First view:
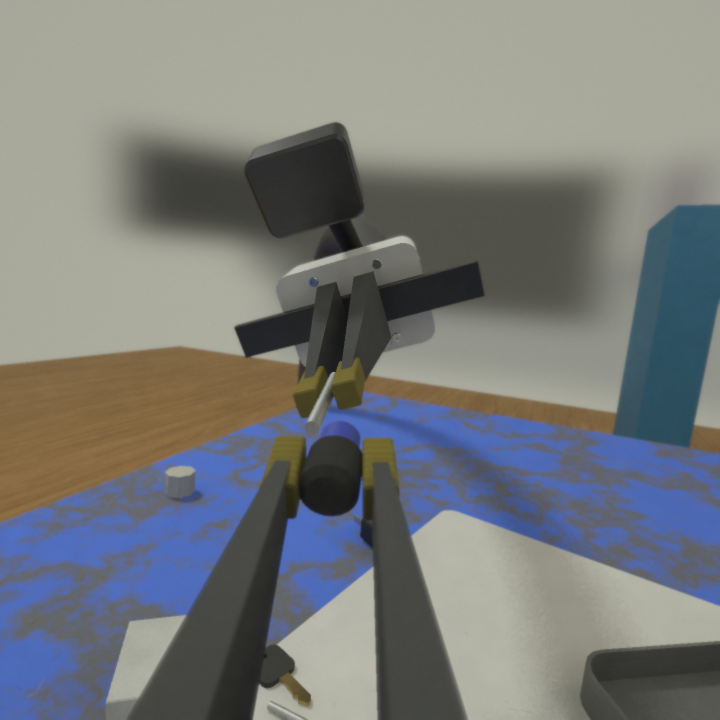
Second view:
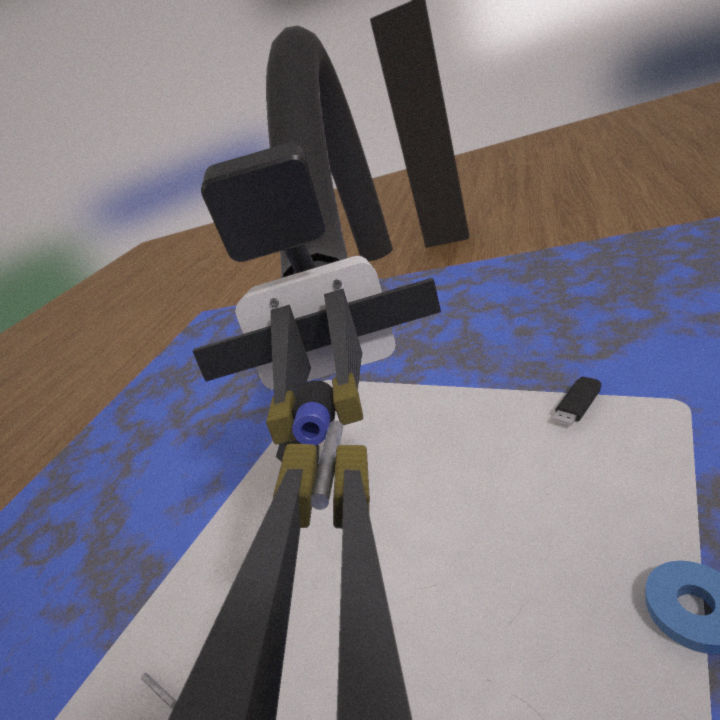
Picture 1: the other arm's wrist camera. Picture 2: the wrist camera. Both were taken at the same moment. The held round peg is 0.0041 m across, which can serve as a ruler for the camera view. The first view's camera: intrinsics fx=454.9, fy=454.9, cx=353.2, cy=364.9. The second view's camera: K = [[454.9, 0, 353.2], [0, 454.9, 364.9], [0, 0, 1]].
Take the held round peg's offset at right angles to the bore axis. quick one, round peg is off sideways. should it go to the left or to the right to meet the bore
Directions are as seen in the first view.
to the right

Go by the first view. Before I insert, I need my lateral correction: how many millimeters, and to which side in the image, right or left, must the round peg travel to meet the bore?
8.0 mm, right

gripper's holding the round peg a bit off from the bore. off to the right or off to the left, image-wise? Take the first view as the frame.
to the left

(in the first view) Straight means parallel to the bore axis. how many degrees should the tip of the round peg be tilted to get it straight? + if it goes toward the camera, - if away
+1.8°

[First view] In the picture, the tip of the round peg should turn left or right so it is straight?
right
